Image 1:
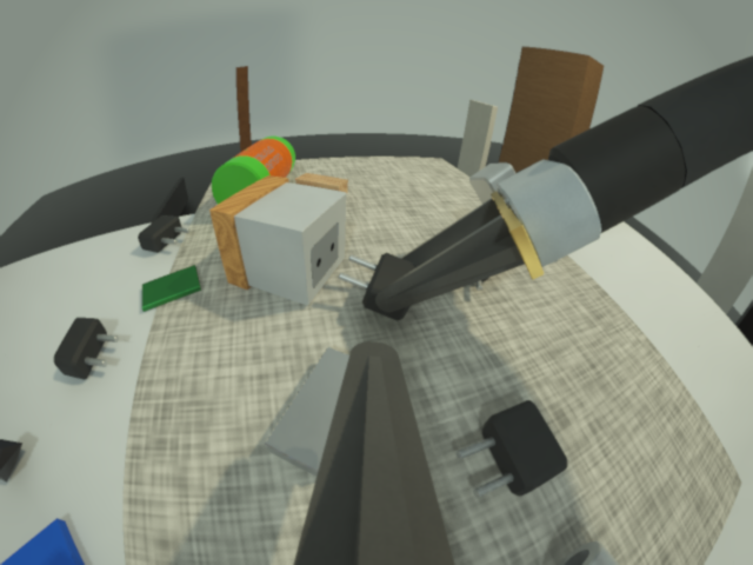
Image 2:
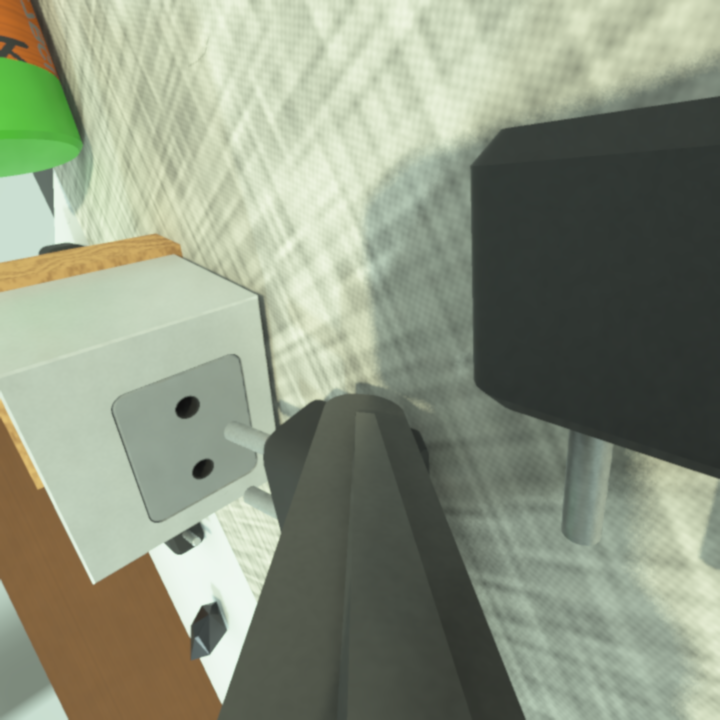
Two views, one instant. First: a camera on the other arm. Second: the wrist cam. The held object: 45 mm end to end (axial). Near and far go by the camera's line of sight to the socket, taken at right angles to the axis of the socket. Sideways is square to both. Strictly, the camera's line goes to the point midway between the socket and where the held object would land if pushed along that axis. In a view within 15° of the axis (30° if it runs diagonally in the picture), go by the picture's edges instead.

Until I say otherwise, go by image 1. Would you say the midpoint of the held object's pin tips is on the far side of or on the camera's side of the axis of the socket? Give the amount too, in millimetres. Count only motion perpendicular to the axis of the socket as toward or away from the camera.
far side, 2 mm
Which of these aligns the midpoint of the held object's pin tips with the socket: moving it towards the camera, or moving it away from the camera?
towards
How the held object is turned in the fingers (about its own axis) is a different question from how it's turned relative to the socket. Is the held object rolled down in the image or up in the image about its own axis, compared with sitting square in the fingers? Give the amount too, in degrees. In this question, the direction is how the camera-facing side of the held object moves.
down, 12.3°
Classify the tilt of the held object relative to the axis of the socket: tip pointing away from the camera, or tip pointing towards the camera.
towards
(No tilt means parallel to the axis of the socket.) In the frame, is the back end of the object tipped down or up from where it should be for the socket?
down
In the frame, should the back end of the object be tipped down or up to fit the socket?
up
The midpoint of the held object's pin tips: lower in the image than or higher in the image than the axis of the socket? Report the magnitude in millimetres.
lower, 4 mm
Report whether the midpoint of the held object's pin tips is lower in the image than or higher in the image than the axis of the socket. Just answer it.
lower
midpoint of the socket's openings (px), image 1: (325, 254)
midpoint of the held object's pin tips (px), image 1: (344, 266)
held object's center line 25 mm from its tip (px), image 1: (381, 281)
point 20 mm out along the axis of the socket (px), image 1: (355, 262)
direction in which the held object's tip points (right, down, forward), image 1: [-0.93, -0.38, 0.00]
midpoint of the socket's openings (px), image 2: (195, 439)
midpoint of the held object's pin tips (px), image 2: (240, 463)
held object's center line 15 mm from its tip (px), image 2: (288, 485)
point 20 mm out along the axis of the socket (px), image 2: (238, 483)
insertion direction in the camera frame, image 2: [-0.68, -0.36, 0.64]
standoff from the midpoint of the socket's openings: 13 mm
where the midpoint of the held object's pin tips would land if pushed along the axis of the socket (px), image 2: (212, 436)
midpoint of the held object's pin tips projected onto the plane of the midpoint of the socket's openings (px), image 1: (325, 260)
